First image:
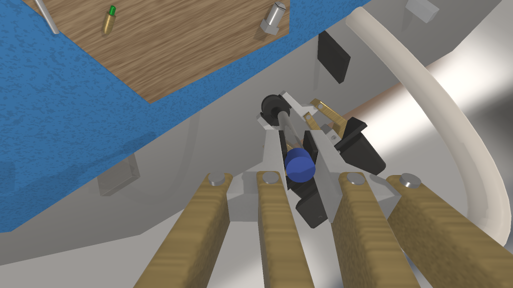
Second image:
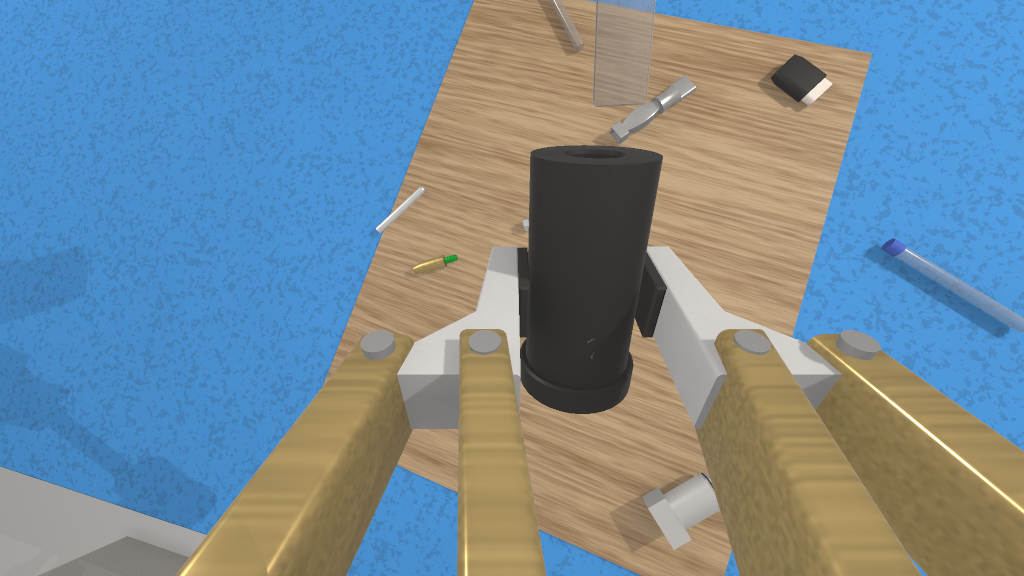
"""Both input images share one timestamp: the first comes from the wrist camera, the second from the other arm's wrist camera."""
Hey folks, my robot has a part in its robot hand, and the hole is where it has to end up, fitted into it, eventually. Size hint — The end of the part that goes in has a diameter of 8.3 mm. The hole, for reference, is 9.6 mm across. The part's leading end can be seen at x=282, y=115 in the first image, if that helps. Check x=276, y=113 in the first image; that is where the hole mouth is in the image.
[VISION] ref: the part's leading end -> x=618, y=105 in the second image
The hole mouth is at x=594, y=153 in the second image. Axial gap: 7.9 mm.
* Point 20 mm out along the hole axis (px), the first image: x=278, y=116
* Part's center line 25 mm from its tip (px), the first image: x=284, y=122
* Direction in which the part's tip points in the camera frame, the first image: [0.07, -0.33, 0.94]
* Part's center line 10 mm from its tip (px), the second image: x=623, y=30
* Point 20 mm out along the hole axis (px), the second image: x=607, y=18
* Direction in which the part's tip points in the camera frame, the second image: [0.06, 0.89, 0.45]
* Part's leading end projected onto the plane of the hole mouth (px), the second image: x=612, y=156
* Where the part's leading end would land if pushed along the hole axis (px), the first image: x=281, y=114
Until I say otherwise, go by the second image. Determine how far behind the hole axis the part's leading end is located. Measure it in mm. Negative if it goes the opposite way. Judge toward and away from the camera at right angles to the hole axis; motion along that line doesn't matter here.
-3
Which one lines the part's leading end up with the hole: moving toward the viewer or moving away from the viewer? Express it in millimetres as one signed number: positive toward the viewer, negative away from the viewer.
-3
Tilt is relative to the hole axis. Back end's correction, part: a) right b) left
a
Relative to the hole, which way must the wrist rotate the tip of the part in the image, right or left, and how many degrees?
Left, 3 degrees
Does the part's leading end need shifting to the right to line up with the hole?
No
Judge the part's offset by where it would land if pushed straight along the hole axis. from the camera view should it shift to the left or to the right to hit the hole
to the left
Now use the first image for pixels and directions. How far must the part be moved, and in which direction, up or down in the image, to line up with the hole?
1 mm up
